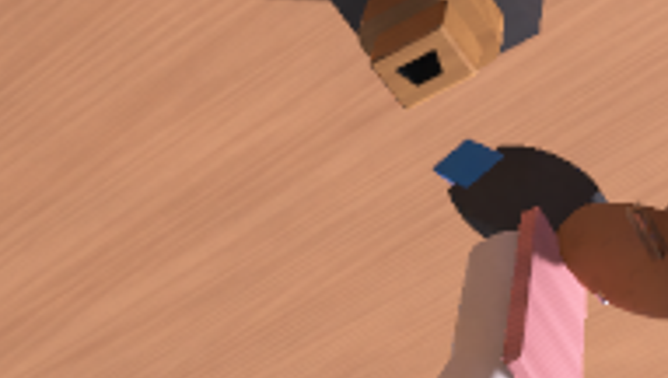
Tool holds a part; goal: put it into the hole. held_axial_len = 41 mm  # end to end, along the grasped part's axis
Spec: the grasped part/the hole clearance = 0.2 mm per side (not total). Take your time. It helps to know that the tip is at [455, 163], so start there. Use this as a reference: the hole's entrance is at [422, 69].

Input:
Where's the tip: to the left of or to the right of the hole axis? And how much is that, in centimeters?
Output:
right, 0.50 cm
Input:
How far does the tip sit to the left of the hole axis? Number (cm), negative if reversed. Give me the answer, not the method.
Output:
-0.50
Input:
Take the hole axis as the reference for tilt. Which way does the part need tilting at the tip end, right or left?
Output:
Right
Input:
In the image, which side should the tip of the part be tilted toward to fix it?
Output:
Right
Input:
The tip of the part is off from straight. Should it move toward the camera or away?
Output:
toward
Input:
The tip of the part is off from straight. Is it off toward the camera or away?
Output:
away
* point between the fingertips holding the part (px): [638, 210]
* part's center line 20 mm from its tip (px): [568, 220]
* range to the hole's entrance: 17.1 cm
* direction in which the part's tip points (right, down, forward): [-0.53, -0.22, 0.82]
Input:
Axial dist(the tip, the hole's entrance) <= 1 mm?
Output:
no
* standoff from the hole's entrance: 1.59 cm
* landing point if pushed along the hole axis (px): [470, 75]
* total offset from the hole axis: 0.50 cm
